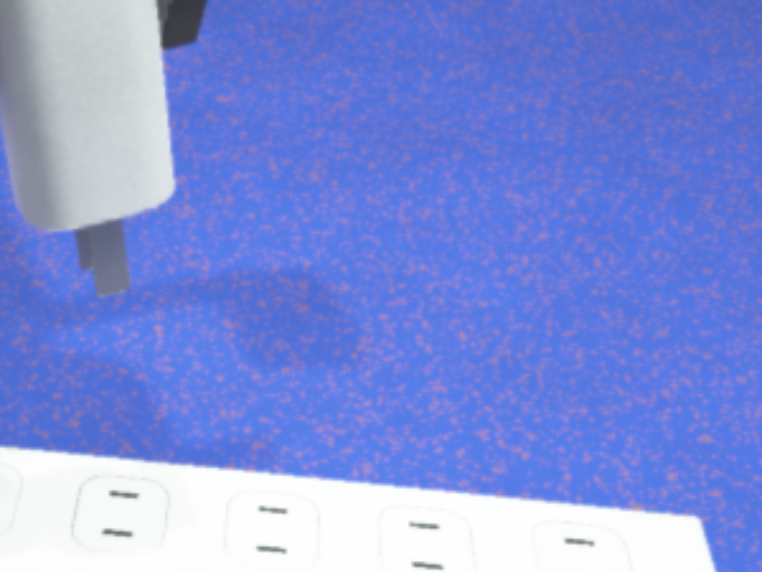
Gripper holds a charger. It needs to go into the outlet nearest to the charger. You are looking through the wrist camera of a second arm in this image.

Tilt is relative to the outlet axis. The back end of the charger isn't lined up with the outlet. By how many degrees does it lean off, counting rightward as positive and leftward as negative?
-10°

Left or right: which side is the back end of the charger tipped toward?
Left

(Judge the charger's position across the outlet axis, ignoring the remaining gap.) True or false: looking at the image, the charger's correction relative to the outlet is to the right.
True

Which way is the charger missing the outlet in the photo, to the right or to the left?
It's missing it to the left.

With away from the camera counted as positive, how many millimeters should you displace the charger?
-1.8 mm

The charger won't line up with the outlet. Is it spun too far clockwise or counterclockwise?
It's spun 21° too far counterclockwise.

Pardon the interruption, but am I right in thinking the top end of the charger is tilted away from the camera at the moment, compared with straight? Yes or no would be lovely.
Yes
